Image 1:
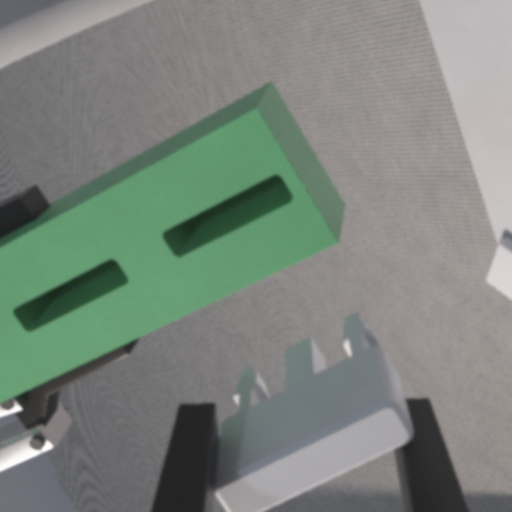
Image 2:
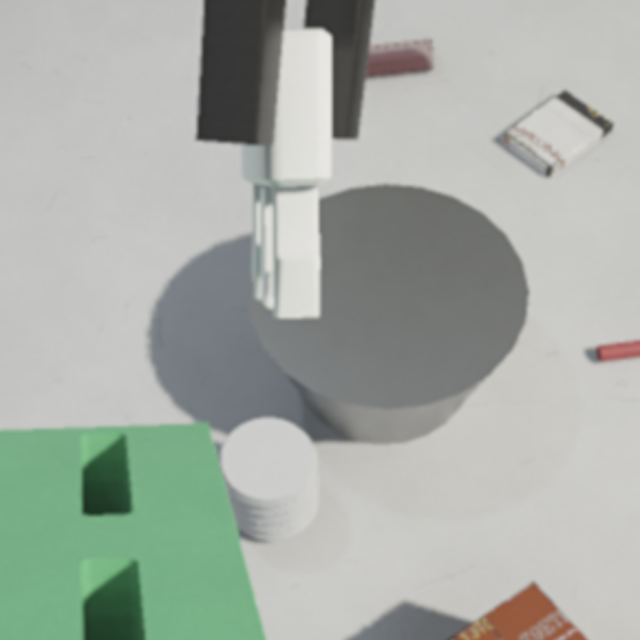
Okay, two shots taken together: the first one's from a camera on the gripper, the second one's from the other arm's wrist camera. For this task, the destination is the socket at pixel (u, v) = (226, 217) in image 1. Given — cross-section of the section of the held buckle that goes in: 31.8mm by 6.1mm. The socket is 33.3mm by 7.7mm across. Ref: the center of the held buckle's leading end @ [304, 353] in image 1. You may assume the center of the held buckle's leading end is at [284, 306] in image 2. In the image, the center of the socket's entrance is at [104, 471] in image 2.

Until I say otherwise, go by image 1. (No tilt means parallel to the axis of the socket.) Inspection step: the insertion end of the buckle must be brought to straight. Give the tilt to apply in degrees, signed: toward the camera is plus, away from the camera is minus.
6°
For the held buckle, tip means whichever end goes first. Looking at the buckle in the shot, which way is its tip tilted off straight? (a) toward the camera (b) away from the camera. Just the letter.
b
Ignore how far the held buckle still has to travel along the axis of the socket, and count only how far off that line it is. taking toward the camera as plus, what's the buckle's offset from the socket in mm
-13.7 mm
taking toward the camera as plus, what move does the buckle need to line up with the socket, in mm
+13.7 mm
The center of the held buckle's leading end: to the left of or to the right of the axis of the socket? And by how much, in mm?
right, 26.0 mm
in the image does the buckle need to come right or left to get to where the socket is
left
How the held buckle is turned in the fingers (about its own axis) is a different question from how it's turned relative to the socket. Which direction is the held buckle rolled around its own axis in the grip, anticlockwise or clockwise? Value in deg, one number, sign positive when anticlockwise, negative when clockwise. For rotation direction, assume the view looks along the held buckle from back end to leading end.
27
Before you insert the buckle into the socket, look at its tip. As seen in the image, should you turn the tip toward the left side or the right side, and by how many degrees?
The right side, 6 degrees
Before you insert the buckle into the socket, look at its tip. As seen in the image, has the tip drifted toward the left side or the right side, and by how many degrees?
The left side, 6 degrees
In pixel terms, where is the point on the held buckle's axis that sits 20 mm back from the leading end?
[308, 402]
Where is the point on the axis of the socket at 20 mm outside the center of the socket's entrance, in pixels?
[208, 253]
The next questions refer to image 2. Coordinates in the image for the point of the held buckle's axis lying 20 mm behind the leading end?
[282, 175]
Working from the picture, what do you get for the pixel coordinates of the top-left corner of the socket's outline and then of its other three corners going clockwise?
[79, 434], [126, 432], [134, 514], [80, 516]
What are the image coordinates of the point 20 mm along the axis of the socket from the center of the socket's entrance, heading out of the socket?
[100, 347]
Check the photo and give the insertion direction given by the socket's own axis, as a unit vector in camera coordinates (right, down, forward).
[0.06, 0.96, 0.29]
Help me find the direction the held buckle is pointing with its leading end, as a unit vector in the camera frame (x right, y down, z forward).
[0.04, 0.99, 0.14]
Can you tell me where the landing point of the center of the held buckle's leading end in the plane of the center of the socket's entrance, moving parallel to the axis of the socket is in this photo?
[283, 447]
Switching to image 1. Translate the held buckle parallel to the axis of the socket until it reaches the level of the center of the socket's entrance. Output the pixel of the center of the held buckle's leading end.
[314, 301]
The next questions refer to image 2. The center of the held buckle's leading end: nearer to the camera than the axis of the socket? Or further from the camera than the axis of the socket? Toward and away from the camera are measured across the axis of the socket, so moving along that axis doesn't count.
further
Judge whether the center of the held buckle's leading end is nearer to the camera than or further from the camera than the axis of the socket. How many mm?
further, 9.8 mm
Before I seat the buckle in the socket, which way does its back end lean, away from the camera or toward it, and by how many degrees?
Away from the camera, by 9 degrees.
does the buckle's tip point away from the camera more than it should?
no
